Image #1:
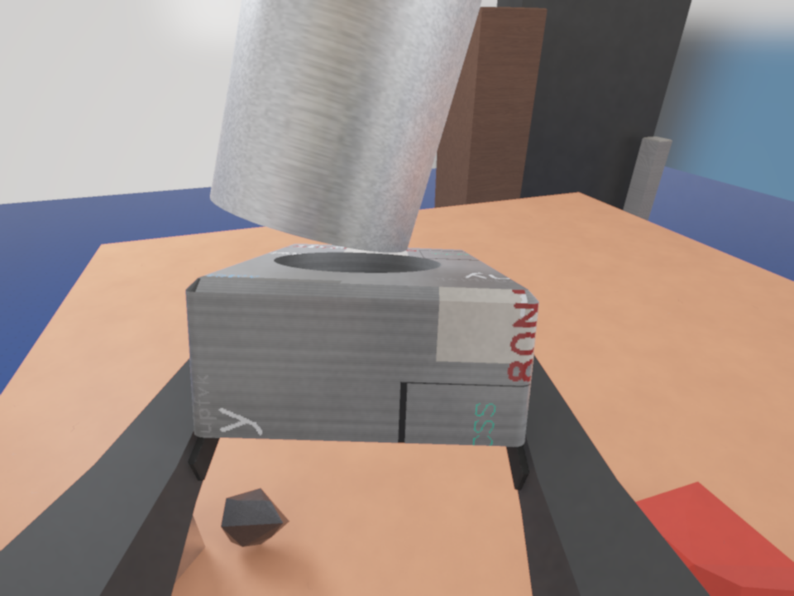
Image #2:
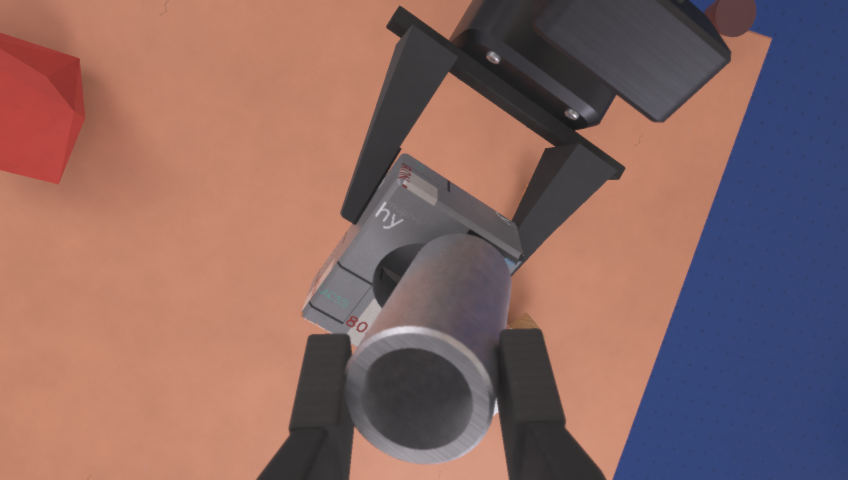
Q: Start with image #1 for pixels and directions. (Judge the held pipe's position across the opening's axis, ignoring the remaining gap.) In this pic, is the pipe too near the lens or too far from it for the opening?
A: Too near

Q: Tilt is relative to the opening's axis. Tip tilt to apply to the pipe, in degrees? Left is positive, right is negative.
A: -13.3°

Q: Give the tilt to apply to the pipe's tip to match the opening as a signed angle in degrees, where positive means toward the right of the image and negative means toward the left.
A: +13.3°

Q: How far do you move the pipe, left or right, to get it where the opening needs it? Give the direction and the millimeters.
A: 8 mm right

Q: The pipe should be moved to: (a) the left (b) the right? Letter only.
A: b

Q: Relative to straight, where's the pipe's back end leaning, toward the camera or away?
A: It's leaning toward the camera.
